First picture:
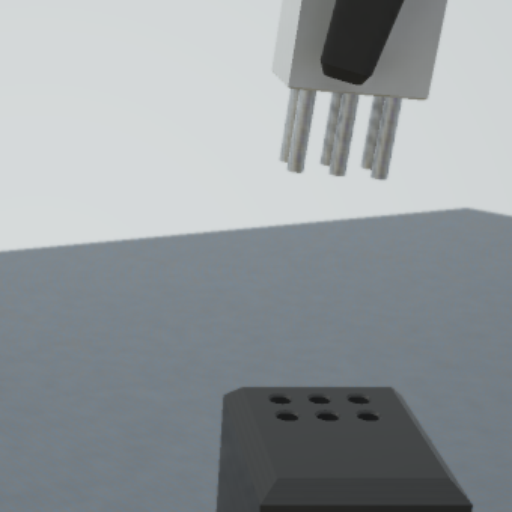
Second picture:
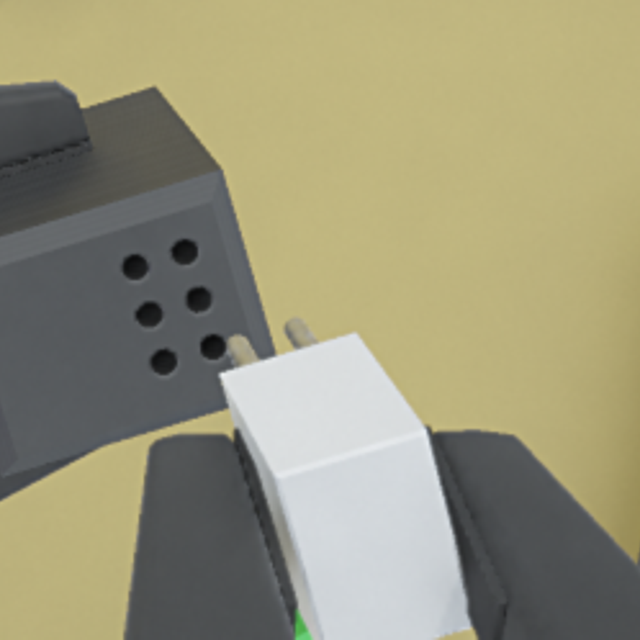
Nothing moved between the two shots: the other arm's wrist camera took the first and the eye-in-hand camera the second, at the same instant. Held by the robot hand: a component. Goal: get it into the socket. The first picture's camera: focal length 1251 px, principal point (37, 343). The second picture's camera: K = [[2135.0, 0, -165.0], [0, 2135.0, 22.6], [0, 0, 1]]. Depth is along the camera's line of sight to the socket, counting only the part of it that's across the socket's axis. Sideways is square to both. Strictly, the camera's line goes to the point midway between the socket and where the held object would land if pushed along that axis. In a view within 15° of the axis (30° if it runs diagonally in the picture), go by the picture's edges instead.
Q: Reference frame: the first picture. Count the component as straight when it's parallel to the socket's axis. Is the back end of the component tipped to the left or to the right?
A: right
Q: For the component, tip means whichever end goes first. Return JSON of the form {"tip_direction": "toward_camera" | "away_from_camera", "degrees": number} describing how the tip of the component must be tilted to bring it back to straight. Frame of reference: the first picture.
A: {"tip_direction": "away_from_camera", "degrees": 2}
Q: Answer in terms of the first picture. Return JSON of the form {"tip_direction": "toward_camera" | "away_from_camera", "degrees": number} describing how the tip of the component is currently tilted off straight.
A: {"tip_direction": "toward_camera", "degrees": 2}
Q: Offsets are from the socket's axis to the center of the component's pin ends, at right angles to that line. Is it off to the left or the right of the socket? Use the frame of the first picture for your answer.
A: left
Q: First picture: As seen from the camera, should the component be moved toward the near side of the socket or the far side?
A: near
